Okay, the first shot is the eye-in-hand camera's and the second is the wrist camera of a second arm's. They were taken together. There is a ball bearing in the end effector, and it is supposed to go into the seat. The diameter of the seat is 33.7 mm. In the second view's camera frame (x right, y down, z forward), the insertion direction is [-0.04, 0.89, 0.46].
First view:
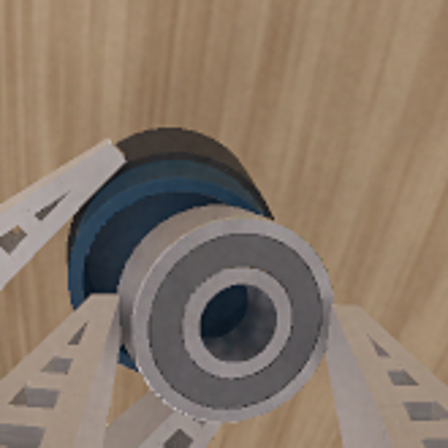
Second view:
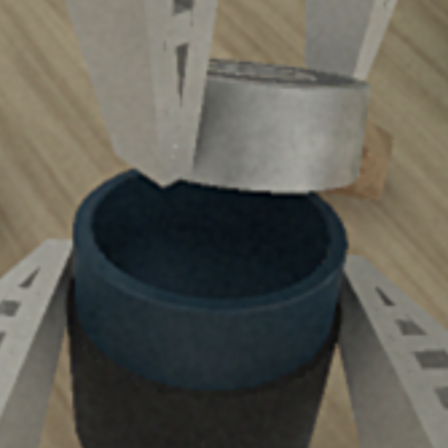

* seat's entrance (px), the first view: (177, 284)
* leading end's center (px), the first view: (213, 302)
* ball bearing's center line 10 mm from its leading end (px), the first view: (233, 319)
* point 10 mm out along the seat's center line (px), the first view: (180, 307)
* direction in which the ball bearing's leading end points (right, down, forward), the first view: [-0.31, -0.12, 0.94]
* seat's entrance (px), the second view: (211, 221)
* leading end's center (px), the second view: (242, 158)
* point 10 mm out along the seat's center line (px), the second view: (216, 159)
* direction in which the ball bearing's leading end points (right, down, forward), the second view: [-0.08, 0.97, 0.22]
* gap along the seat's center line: 8.2 mm
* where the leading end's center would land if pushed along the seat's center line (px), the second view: (237, 208)
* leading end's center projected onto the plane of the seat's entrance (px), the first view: (208, 283)
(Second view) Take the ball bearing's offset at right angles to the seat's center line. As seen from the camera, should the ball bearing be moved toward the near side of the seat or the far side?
near
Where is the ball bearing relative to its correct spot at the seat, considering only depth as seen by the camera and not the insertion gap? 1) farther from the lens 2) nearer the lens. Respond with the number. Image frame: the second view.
1
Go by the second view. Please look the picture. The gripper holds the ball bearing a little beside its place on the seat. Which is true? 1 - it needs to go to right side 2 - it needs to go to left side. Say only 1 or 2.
2
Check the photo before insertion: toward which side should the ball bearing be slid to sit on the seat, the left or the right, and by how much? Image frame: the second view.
The left, 3.5 mm
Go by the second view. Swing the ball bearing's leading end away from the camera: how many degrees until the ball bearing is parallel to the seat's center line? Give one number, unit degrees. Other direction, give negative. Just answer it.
+14.8
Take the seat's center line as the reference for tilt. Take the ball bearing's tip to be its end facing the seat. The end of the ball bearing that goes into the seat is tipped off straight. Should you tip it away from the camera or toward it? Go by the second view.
away
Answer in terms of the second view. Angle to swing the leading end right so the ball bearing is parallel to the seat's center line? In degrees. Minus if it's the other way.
+0.6
